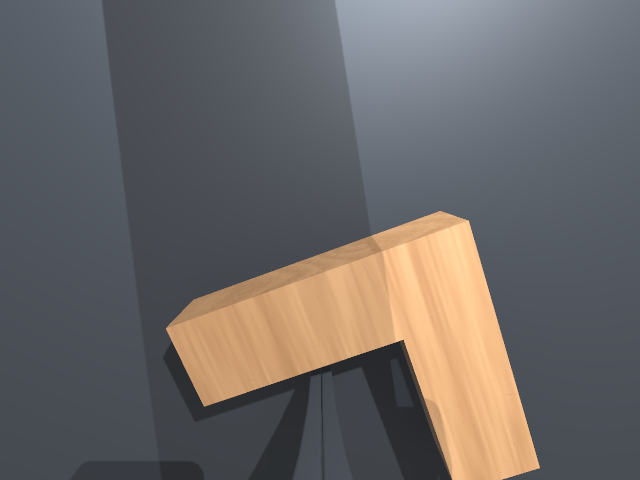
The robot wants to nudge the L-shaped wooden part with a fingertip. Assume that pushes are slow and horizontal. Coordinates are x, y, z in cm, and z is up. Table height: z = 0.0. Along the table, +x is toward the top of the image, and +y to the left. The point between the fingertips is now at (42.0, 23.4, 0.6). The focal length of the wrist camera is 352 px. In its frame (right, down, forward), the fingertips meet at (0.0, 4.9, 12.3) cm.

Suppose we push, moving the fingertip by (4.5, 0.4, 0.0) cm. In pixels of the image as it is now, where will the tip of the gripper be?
(310, 255)

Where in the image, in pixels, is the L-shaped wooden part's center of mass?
(380, 335)

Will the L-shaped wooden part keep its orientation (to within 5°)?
No.
